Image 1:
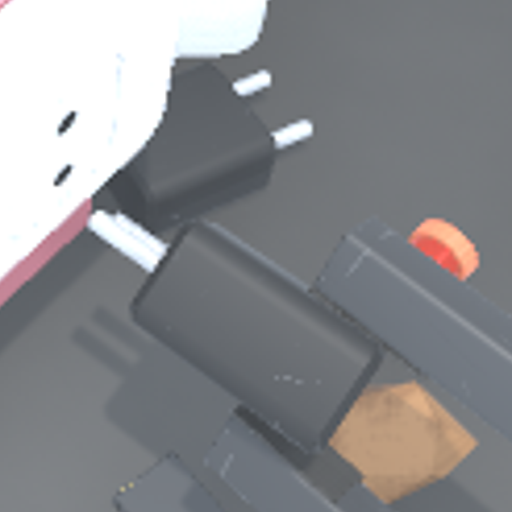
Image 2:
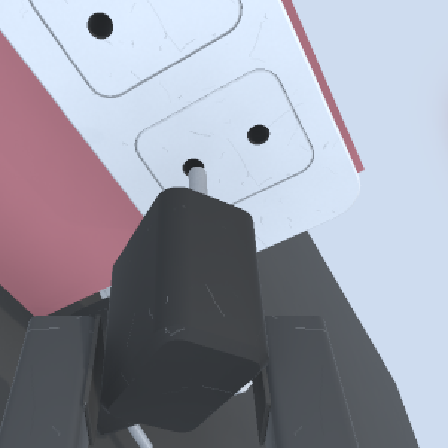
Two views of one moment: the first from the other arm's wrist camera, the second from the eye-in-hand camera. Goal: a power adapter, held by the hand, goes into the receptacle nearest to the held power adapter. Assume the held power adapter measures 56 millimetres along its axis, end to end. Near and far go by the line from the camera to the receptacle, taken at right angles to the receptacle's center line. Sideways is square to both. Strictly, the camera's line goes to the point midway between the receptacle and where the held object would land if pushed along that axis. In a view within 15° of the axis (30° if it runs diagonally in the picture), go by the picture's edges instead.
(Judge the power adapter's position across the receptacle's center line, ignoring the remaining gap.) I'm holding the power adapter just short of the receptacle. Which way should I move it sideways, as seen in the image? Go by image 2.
Right.
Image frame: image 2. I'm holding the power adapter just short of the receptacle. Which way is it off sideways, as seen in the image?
Left.
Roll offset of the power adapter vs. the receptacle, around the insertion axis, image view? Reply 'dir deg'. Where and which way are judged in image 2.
ccw 33
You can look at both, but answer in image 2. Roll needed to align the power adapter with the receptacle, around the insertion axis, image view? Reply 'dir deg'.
cw 33
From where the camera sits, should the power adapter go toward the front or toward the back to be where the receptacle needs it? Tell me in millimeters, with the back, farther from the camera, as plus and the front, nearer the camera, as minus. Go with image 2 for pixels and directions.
-5.9 mm
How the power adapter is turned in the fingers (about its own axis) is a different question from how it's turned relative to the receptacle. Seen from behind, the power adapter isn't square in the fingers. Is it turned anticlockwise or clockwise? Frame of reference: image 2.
clockwise
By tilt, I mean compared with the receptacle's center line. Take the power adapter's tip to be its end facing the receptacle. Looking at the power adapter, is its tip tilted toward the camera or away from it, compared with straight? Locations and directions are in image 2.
toward
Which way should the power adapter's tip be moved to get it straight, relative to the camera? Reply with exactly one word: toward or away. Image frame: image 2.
away
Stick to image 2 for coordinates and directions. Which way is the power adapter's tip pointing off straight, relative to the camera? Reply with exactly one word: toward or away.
toward
